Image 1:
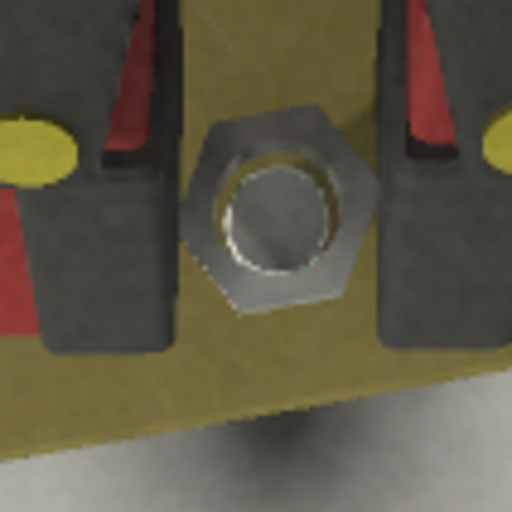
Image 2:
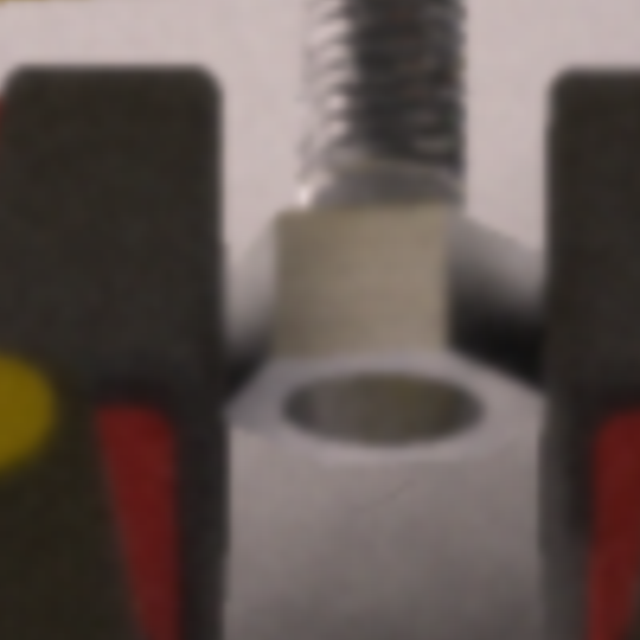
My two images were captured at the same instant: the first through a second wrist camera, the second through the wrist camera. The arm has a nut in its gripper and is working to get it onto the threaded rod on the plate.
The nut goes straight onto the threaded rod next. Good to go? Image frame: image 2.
Yes. It's lined up and straight, so guide it straight on.
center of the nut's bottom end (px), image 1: (277, 217)
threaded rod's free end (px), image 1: (277, 221)
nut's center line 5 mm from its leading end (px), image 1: (277, 208)
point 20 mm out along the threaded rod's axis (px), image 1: (277, 179)
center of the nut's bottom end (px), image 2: (383, 259)
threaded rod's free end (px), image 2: (383, 207)
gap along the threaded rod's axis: 1.9 mm
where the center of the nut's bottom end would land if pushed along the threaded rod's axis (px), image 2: (383, 207)
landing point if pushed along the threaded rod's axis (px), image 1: (277, 220)
